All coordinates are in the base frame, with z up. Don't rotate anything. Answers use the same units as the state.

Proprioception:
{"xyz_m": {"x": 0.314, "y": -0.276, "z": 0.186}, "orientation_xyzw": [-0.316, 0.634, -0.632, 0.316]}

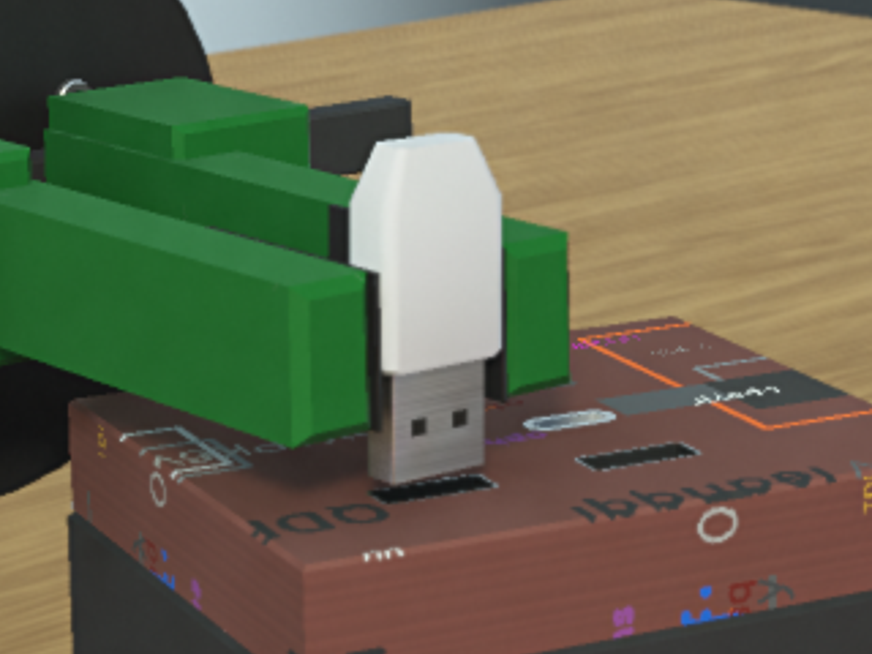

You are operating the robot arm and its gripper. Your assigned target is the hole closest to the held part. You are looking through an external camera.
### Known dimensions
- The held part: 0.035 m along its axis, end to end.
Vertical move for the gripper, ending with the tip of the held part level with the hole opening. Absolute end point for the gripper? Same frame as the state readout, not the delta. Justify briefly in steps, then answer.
Now at {"x": 0.314, "y": -0.276, "z": 0.186}
Move by {"x": 0.000, "y": 0.000, "z": -0.004}
x: 0.314 + 0.000 = 0.314
y: -0.276 + 0.000 = -0.276
z: 0.186 - 0.004 = 0.182
Answer: {"x": 0.314, "y": -0.276, "z": 0.182}
